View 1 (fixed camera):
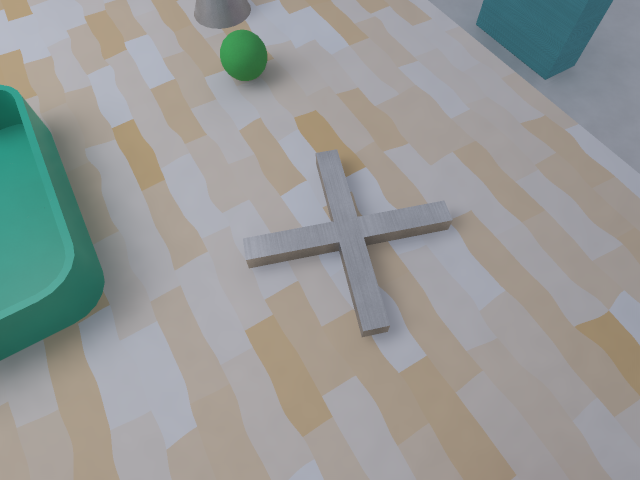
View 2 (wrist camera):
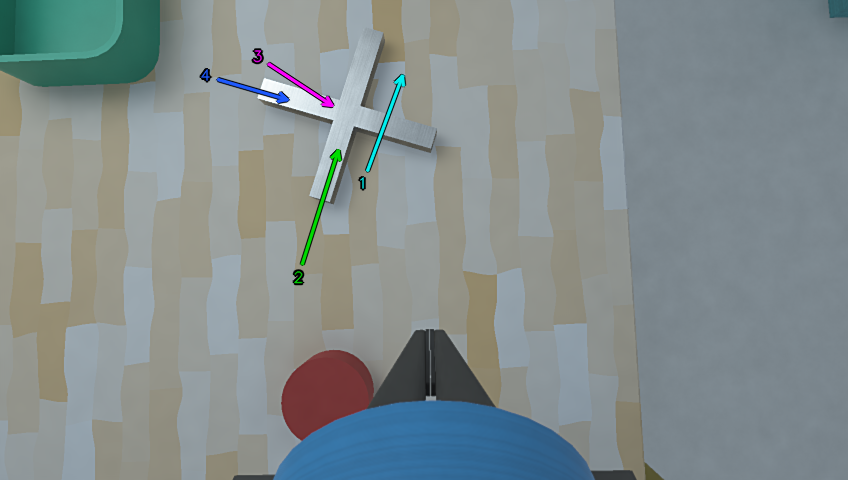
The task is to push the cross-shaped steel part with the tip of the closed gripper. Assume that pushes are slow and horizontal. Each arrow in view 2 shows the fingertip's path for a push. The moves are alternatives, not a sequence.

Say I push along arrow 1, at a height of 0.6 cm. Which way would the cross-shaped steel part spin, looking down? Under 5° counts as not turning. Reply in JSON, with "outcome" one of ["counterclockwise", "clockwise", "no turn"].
{"outcome": "counterclockwise"}

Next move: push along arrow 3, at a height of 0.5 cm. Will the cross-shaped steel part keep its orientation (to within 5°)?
No

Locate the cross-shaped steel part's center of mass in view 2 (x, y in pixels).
(348, 116)
